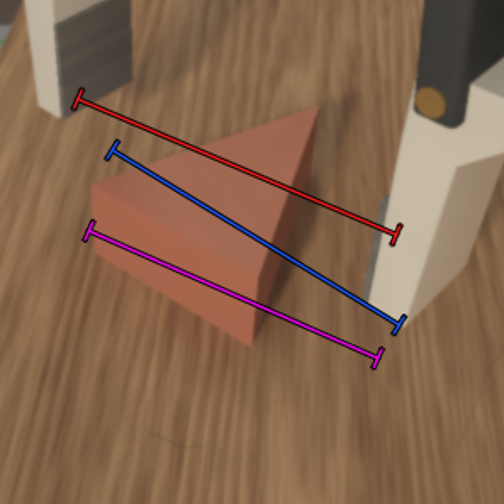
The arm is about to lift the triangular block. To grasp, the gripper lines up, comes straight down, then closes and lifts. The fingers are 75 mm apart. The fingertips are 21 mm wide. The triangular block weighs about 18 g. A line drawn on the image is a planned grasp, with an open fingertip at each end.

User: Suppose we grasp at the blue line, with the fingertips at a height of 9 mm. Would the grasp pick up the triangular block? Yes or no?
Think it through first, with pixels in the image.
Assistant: Open fingertips: (112, 150) and (399, 325)
Way in: clear.
The fingers overlap it by 10 mm from their tips.
Width at the pads: 34 mm
Once gripped, the pads press on it about 20° from head-on.
Weight: about 18 g
Center of mass: (223, 218), 0 mm horizontally from the middle of where it's gripped
The pads can hold that.
Answer: Yes
